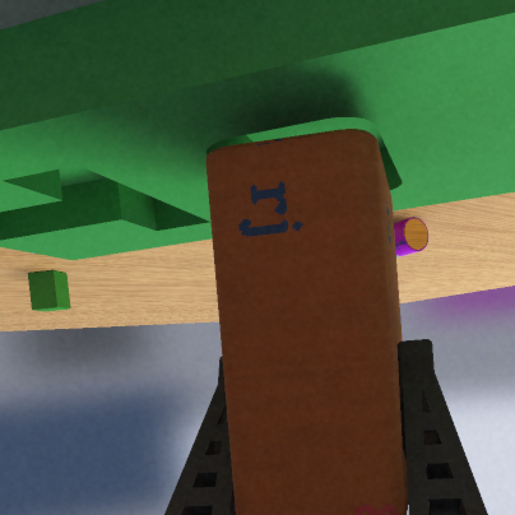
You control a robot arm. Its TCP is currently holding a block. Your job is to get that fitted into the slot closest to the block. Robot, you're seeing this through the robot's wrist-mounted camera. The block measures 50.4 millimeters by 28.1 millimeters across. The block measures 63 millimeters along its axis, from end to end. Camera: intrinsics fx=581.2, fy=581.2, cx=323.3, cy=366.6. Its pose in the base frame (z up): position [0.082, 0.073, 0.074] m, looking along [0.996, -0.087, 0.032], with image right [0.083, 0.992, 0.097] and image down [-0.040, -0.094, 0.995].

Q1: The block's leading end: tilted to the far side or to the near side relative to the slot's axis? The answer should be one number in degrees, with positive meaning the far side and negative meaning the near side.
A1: 0
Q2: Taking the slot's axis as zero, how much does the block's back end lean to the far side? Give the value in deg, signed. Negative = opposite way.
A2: 0
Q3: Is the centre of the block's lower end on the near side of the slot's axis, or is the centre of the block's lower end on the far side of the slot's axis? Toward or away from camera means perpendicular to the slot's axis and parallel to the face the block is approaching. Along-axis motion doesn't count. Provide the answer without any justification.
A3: near side
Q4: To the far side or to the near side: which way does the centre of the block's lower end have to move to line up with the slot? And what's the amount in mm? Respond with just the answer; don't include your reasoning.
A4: 17 mm to the far side
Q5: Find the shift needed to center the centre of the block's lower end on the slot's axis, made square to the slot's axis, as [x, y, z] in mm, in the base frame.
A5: [16.8, -0.2, 0.0]
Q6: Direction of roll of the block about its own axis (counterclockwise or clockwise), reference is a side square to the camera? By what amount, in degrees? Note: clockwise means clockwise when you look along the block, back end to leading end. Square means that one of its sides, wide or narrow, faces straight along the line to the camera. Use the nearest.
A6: 10 degrees counterclockwise
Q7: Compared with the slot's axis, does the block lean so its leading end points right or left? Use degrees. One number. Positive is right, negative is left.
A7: 1
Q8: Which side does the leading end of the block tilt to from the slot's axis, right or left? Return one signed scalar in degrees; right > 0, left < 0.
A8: 1
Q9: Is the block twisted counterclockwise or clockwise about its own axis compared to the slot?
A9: clockwise
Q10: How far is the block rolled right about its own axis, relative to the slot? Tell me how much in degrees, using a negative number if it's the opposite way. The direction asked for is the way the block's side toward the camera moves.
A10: 4
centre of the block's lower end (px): (313, 180)
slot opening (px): (317, 171)
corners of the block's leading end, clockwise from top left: (200, 149), (369, 125), (389, 200), (278, 214)
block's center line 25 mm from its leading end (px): (323, 308)
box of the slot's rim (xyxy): [207, 117, 402, 205]
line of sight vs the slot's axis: 73 degrees
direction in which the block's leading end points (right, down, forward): [-0.08, -1.00, -0.04]
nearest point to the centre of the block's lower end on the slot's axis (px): (320, 201)
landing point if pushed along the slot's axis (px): (310, 145)
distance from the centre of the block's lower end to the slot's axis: 17 mm
